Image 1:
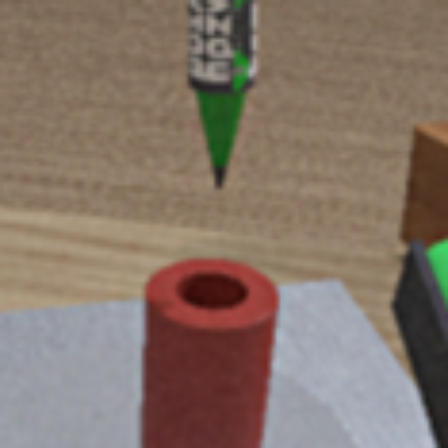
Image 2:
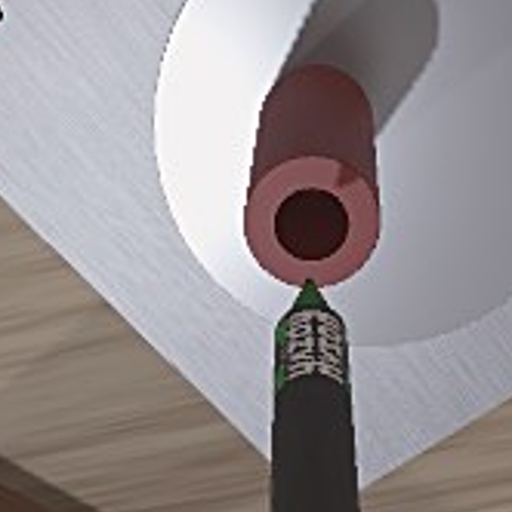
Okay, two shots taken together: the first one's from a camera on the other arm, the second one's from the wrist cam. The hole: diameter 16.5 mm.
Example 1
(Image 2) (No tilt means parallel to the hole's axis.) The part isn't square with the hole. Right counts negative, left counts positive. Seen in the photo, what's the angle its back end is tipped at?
-2°
